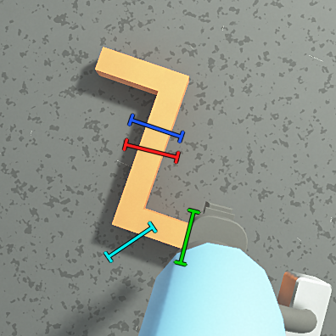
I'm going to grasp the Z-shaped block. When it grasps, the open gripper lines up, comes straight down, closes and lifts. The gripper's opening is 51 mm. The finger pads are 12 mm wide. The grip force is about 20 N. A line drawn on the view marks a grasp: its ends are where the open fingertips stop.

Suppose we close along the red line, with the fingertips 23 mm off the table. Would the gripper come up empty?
No
